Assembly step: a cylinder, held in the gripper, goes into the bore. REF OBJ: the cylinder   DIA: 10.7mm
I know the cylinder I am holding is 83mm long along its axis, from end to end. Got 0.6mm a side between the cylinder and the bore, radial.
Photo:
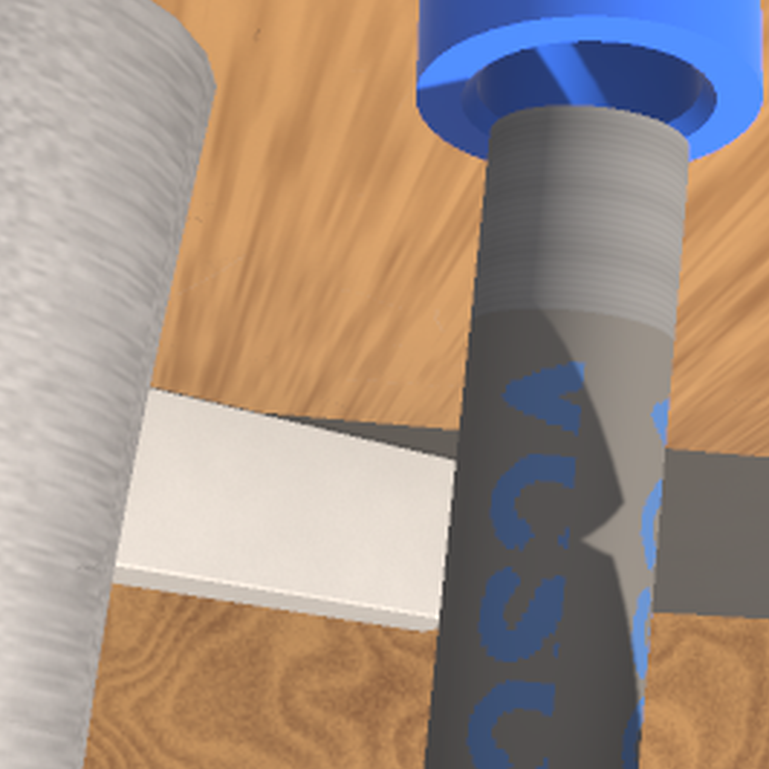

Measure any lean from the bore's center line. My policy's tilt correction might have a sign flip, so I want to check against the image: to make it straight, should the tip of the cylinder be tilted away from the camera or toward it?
The tip should be tilted away from the camera.
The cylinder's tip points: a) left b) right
b
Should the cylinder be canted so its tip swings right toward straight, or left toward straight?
Left
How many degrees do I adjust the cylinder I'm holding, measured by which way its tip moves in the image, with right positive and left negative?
-4.7°
